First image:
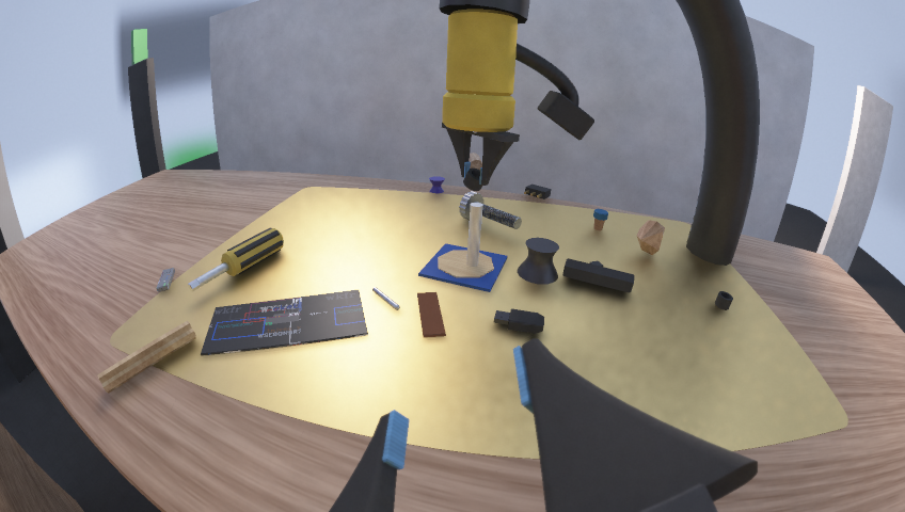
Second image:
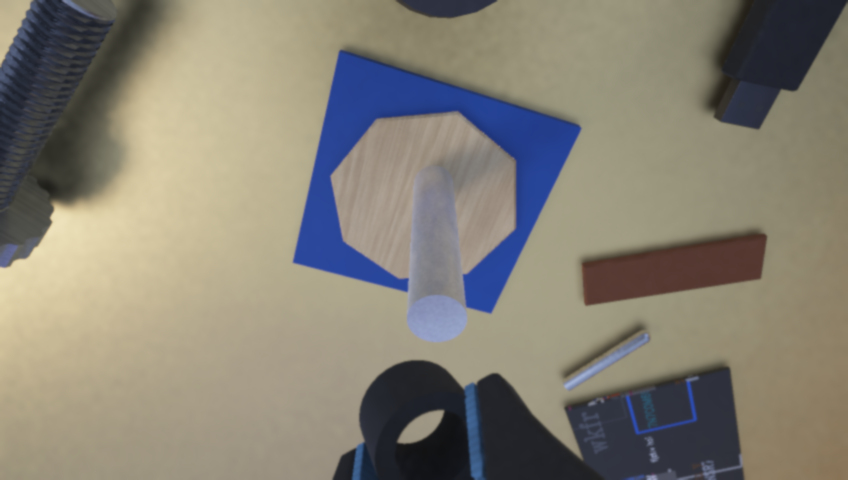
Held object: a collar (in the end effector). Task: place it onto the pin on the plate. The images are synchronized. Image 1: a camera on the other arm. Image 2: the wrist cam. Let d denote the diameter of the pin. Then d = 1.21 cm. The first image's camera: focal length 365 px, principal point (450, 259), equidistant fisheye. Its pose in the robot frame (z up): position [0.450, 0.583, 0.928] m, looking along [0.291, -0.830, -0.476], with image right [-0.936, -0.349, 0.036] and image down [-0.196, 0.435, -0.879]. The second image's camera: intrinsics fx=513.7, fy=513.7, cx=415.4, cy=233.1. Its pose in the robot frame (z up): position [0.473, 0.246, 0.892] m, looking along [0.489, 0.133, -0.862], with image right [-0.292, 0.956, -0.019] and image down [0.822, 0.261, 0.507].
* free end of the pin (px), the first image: (476, 204)
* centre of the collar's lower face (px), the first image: (472, 184)
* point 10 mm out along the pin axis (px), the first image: (477, 194)
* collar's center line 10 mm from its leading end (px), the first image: (476, 176)
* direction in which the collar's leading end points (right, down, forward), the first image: [-0.37, 0.61, 0.70]
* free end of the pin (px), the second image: (436, 319)
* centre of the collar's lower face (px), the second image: (411, 409)
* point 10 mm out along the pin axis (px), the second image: (437, 354)
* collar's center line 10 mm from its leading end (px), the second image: (428, 439)
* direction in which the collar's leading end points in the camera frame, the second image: [-0.29, -0.14, 0.95]
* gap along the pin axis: 18 mm
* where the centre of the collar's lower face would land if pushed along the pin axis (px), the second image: (413, 339)
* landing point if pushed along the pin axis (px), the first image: (471, 202)
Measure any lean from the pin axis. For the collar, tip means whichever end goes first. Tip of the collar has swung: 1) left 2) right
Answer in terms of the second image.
1
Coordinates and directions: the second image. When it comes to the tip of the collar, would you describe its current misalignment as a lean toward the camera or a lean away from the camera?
Away
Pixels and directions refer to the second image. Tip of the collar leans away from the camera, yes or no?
Yes
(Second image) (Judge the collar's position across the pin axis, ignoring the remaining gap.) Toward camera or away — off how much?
5 mm away from the camera.
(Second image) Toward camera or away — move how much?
5 mm toward the camera.
